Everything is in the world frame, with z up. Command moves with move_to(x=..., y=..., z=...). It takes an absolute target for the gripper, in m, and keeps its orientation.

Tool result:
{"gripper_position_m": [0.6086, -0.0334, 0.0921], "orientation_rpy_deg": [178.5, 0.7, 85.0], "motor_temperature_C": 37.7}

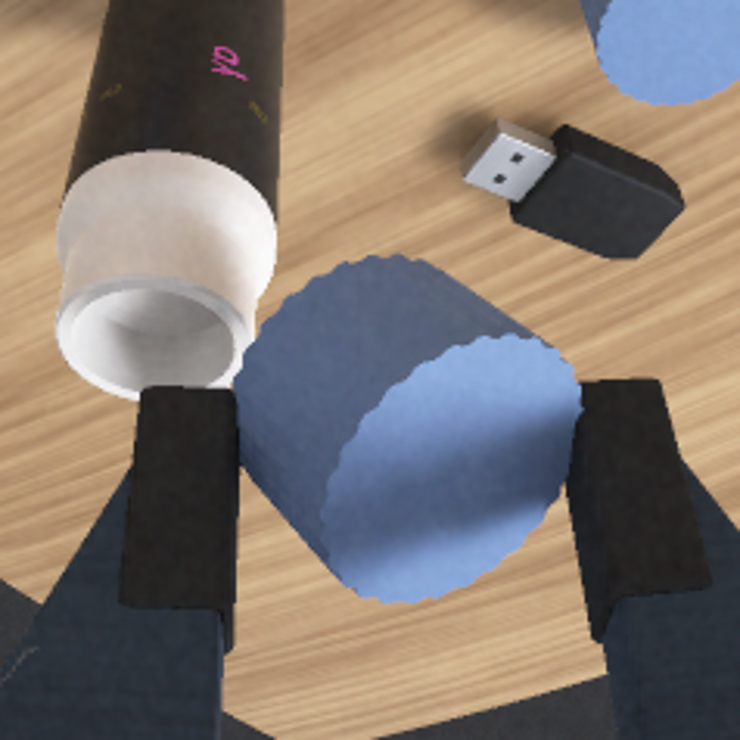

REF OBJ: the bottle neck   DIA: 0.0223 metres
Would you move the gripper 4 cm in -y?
move_to(x=0.6086, y=-0.0734, z=0.0921)
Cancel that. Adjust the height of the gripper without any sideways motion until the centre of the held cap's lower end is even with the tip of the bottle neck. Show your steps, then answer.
Now at [0.6086, -0.0334, 0.0921]
Move by [0.0000, 0.0000, -0.0142]
x: 0.6086 + 0.0000 = 0.6086
y: -0.0334 + 0.0000 = -0.0334
z: 0.0921 - 0.0142 = 0.0779
Answer: move_to(x=0.6086, y=-0.0334, z=0.0779)
